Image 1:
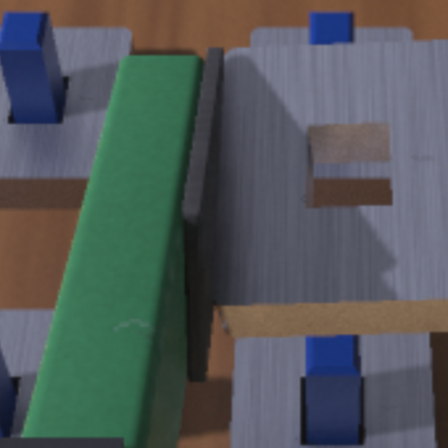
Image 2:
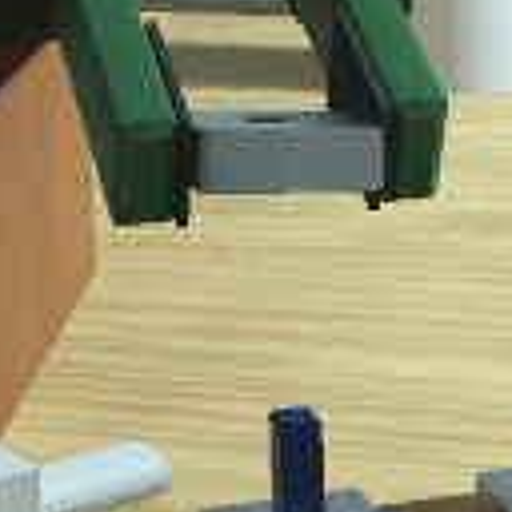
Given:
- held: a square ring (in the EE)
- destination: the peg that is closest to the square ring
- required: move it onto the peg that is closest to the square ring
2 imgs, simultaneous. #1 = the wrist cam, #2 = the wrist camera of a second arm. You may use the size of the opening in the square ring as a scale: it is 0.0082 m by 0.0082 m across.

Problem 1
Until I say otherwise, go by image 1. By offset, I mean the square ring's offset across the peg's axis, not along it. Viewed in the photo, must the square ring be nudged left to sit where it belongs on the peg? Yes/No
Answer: Yes

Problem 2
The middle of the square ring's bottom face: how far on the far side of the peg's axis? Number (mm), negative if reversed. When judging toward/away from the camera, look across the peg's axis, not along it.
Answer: -1

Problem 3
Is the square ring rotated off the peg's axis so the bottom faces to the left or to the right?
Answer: right

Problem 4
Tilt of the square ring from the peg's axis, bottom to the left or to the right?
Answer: right

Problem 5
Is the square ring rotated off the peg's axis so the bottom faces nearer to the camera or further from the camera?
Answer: further
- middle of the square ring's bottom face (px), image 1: [354, 202]
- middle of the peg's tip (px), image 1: [333, 344]
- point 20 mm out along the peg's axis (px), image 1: [333, 261]
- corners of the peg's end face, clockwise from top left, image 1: [312, 324], [353, 324], [353, 365], [312, 365]
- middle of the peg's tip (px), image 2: [295, 412]
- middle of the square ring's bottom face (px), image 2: [270, 182]
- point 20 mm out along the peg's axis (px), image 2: [290, 281]
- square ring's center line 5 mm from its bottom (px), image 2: [271, 147]
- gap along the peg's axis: 34 mm
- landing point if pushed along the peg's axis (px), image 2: [279, 411]
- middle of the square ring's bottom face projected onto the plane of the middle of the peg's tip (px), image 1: [350, 354]

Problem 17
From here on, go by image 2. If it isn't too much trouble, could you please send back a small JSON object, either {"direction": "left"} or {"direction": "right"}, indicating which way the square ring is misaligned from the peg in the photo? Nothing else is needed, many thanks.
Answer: {"direction": "left"}

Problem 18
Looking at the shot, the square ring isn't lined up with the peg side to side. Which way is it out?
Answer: Left

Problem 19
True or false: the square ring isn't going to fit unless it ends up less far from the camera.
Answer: True

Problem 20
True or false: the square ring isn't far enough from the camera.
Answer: False
